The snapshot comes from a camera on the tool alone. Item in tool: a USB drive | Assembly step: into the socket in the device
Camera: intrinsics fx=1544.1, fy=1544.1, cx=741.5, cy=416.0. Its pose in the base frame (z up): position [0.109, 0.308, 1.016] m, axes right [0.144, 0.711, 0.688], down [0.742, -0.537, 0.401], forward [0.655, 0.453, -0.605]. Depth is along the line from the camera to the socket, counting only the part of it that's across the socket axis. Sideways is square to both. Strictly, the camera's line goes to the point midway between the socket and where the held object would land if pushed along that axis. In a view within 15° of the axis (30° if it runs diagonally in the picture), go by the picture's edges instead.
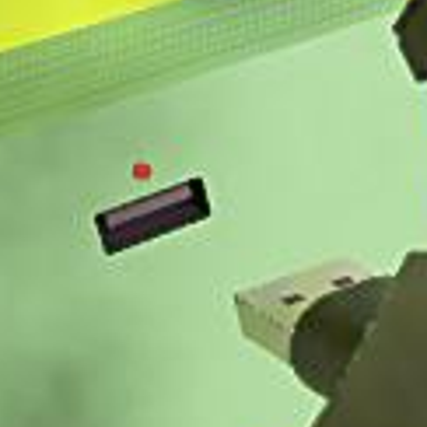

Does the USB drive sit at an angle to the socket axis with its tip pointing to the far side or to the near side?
far side
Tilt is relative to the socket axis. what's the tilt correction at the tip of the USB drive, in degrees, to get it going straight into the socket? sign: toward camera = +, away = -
+4°
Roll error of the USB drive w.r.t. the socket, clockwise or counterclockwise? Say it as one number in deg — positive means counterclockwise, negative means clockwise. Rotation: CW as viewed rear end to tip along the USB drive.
-4
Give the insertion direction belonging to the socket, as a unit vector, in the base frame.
[0.00, 0.00, -1.00]
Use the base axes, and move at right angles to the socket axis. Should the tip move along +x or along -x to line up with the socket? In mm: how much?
1.2 mm +x
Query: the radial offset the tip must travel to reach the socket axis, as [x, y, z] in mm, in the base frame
[1.2, -1.0, 0.0]
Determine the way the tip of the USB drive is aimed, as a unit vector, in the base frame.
[0.08, 0.00, -1.00]
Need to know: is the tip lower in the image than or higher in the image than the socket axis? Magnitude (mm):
1.5 mm higher
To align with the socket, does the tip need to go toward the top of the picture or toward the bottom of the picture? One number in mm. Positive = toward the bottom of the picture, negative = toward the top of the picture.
1.5
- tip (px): [293, 295]
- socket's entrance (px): [154, 215]
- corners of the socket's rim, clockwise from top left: [92, 215], [202, 174], [213, 216], [105, 257]
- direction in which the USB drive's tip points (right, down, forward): [-0.67, -0.34, 0.66]
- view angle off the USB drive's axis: 33 degrees
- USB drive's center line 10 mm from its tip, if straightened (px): [348, 332]
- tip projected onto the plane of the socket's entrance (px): [158, 201]
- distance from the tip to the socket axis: 1.6 mm
